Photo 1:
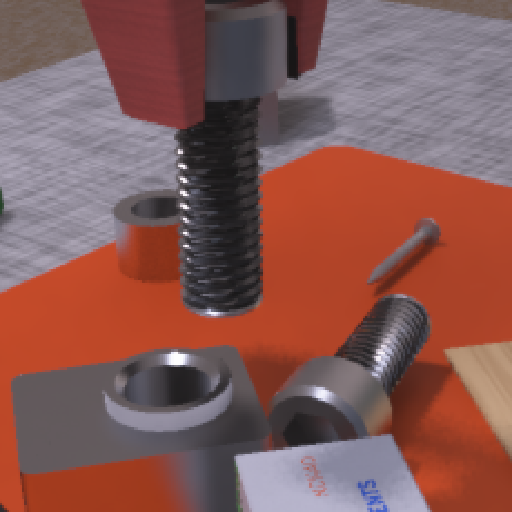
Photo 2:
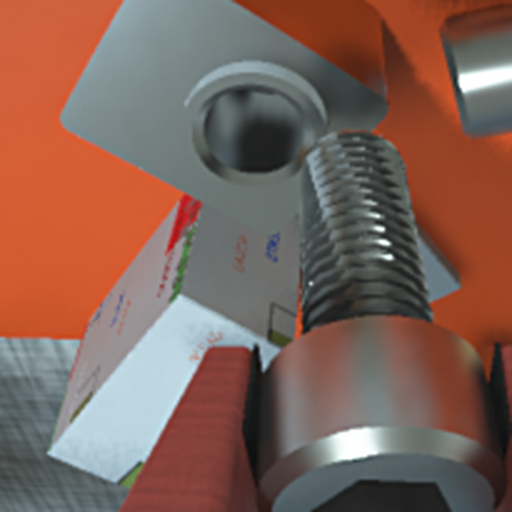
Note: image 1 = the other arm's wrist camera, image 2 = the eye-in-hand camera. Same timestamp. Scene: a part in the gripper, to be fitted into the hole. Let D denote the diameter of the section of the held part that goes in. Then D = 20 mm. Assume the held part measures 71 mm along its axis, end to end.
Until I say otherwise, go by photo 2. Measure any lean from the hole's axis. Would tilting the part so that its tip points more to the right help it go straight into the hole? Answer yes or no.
yes

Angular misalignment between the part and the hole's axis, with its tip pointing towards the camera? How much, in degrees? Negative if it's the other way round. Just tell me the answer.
-0.5

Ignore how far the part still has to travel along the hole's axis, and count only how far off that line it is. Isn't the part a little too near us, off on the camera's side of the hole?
Yes

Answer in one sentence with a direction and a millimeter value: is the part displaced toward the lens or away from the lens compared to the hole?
It is displaced 2.1 mm toward the lens.
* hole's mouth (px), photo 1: (167, 379)
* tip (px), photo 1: (222, 301)
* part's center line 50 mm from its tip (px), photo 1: (216, 94)
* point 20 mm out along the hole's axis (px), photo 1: (160, 302)
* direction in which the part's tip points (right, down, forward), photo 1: [0.03, 0.89, 0.45]
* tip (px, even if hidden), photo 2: (352, 172)
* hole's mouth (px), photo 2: (252, 137)
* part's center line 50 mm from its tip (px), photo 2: (372, 379)
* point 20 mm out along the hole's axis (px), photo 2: (241, 196)
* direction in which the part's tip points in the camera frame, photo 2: [-0.03, -0.74, 0.67]
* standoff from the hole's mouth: 12.0 mm
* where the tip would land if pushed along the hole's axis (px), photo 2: (352, 138)
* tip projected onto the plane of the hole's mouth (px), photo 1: (225, 345)

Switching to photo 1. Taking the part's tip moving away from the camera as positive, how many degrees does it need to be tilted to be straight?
2.4°

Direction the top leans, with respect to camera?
Away from the camera.

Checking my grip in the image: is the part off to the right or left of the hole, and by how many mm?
Right, 14.3 mm
